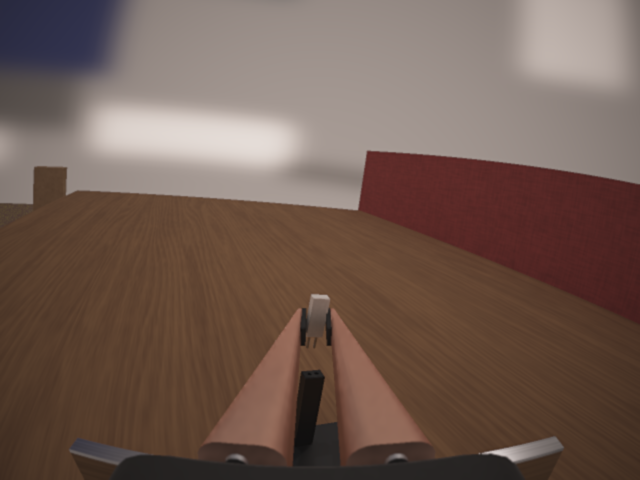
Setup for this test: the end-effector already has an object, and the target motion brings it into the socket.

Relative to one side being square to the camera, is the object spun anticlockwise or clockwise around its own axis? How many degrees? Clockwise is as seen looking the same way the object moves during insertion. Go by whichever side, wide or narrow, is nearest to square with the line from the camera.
Can't tell exactly from this view: probably between 13.0° clockwise and 30.0° anticlockwise. A closer look or another angle would help.
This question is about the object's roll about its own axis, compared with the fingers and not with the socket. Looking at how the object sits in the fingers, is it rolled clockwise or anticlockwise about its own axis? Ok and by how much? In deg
Can't tell exactly from this view: somewhere between 11.0° clockwise and 32.0° anticlockwise. I'd look again from closer, or from another side.
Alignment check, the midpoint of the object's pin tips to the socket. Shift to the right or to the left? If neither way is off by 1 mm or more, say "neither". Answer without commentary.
right
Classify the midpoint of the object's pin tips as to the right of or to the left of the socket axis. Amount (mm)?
left, 3.1 mm
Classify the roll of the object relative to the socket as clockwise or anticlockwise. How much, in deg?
Hard to tell from this view: somewhere between 41.0° clockwise and 2.0° anticlockwise. A closer look or another angle would help.
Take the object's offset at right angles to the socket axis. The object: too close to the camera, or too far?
Too far
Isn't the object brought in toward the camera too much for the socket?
No
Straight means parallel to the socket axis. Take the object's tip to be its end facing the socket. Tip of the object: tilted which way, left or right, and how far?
2.2° to the left
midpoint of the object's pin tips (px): (310, 347)
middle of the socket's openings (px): (313, 373)
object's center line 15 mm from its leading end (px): (315, 320)
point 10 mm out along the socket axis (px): (315, 356)
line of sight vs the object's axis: 59.8°
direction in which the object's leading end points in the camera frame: [-0.17, 0.96, 0.23]
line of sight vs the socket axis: 56.9°
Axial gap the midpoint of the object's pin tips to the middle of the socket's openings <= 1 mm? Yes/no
no
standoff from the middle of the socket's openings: 10.0 mm
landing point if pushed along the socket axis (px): (308, 364)
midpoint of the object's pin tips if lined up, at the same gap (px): (315, 356)
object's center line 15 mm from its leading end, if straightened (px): (314, 320)
